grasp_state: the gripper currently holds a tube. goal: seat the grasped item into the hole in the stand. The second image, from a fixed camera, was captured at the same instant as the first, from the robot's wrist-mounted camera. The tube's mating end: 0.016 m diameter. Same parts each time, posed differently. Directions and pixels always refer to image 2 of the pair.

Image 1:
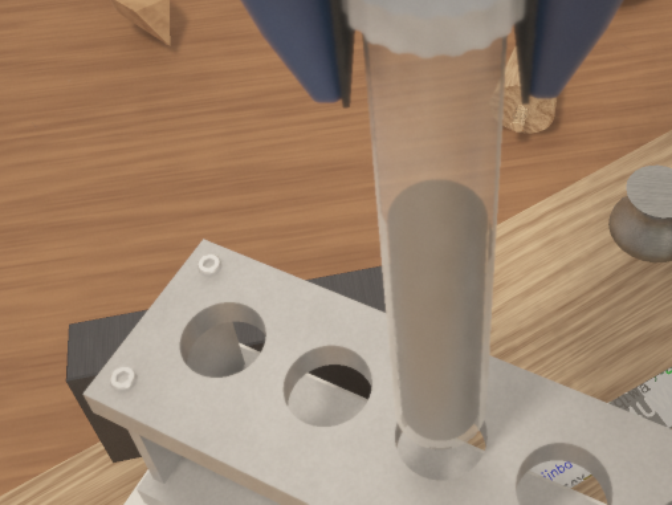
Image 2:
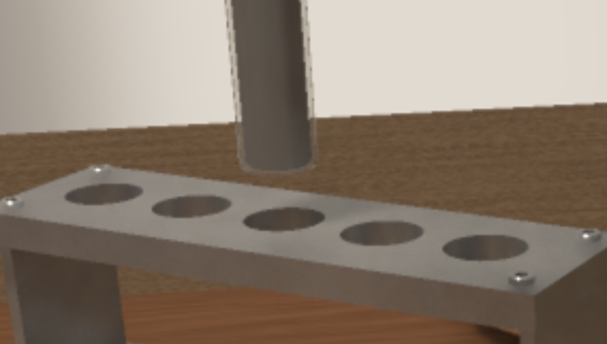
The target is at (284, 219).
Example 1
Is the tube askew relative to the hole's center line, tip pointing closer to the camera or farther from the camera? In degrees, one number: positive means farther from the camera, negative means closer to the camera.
0.0
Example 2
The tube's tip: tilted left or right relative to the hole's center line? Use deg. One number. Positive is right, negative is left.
-0.2
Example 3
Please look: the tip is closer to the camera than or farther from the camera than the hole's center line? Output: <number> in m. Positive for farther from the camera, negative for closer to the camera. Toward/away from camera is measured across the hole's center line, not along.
0.000
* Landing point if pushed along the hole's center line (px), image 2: (283, 219)

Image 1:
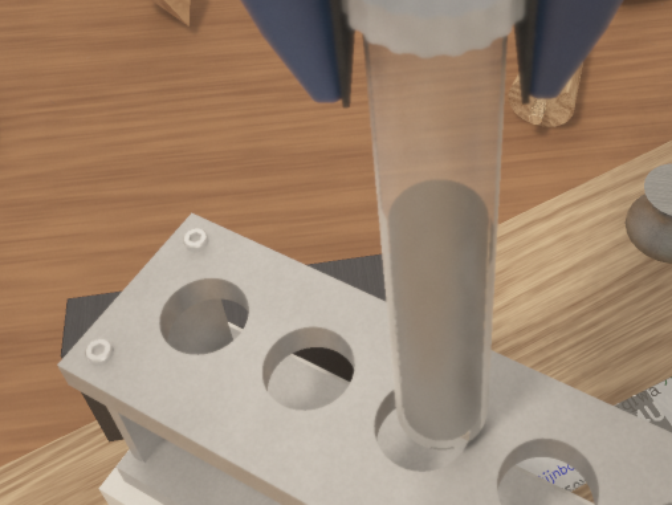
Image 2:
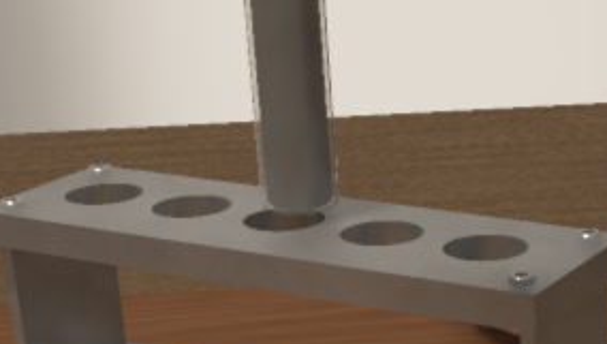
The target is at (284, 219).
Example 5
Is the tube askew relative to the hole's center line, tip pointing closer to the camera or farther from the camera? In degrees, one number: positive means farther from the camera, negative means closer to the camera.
0.0
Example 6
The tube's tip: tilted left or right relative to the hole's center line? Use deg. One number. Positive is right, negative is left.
0.0
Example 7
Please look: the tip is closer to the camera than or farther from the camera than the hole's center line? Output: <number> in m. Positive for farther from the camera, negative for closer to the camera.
0.001
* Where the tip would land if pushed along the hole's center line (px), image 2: (301, 216)

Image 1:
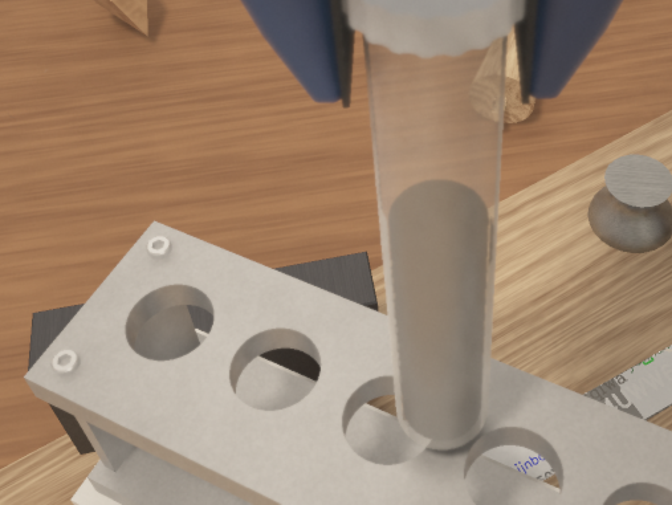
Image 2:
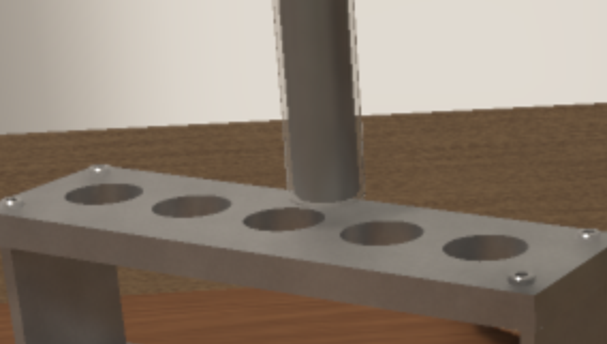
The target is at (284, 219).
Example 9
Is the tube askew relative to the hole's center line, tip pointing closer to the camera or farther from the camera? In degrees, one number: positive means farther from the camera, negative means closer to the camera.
0.0
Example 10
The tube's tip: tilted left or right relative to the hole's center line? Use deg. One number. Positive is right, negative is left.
0.0
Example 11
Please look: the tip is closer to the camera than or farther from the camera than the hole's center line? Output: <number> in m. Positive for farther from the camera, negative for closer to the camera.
-0.002
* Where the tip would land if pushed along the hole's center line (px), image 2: (328, 219)

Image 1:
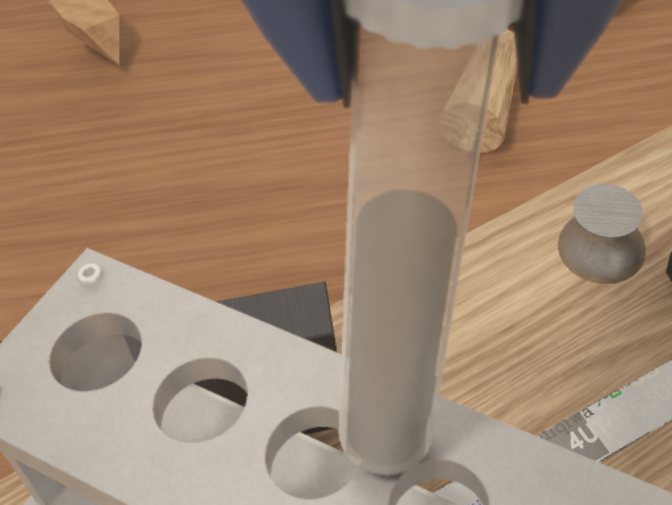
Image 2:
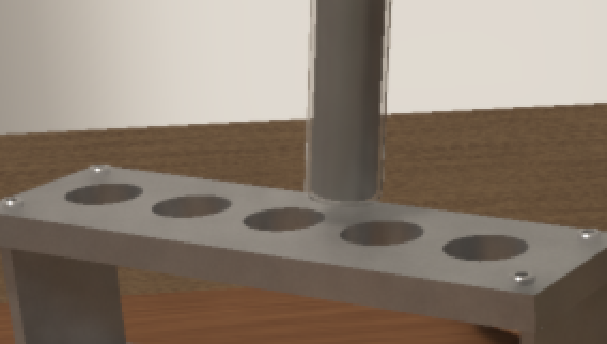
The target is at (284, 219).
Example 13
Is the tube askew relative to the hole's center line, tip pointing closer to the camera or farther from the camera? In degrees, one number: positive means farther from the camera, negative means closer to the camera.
-0.4
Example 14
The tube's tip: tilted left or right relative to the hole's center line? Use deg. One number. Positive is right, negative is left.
-5.9
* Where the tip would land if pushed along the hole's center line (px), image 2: (344, 217)

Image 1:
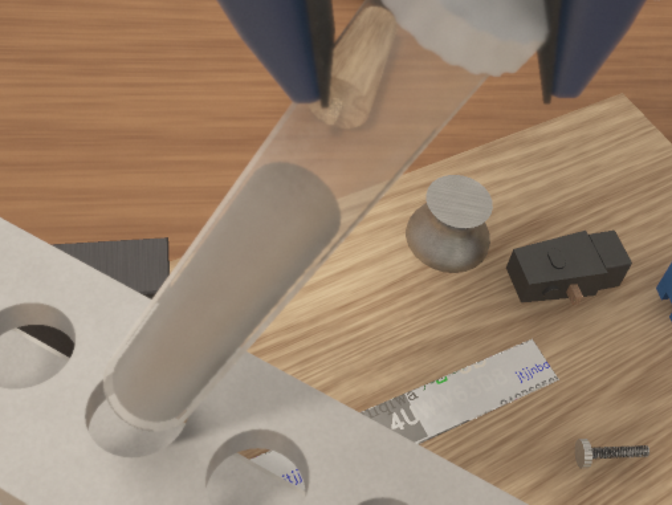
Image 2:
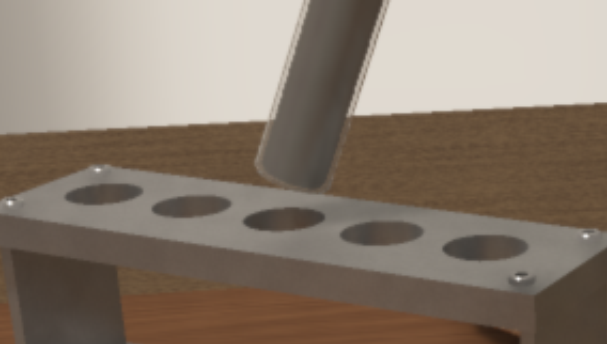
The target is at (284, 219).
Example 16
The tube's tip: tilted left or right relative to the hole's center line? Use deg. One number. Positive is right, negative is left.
-20.9
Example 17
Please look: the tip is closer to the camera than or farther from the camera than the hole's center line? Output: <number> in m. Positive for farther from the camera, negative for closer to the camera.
-0.001
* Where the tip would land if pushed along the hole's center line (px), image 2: (294, 219)

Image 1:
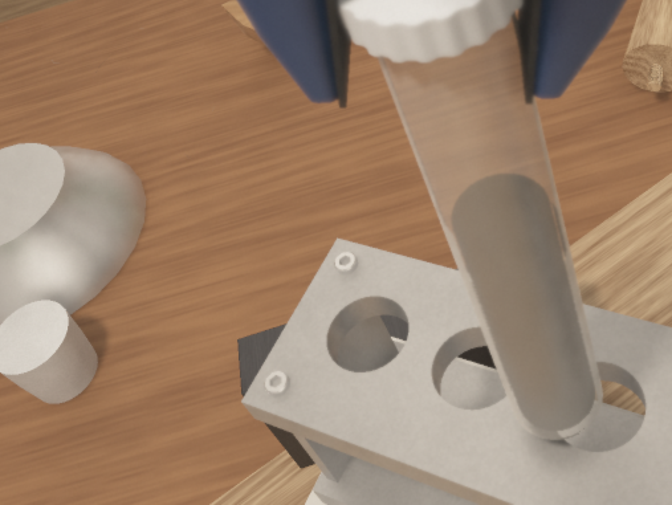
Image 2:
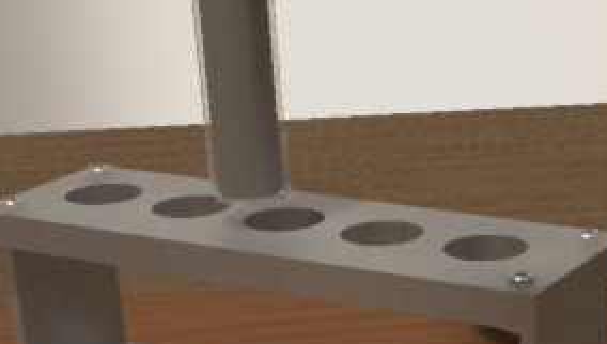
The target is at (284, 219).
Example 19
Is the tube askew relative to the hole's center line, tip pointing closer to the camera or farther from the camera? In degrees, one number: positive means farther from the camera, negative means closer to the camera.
0.0
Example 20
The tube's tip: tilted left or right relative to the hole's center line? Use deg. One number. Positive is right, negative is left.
0.0
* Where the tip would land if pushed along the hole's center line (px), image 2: (253, 220)
